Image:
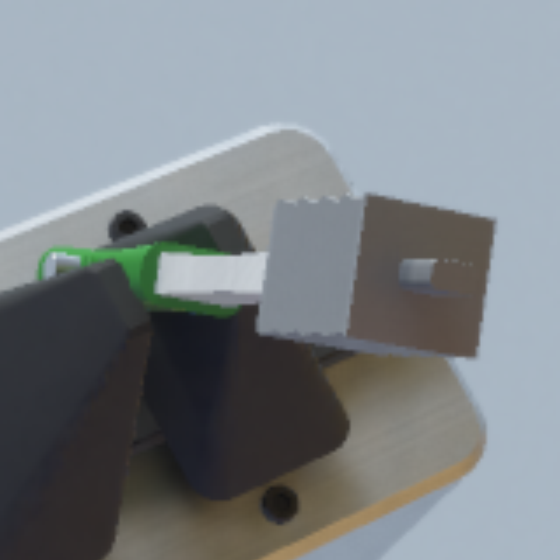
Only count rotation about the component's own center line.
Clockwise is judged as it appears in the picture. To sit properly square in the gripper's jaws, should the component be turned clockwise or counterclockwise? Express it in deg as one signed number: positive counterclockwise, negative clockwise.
31
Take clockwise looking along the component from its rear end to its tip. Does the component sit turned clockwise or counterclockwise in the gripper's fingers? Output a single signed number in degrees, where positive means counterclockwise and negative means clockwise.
31
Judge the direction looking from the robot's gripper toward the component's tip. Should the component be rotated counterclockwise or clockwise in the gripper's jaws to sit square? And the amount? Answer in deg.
clockwise, 31°
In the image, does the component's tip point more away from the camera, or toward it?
toward
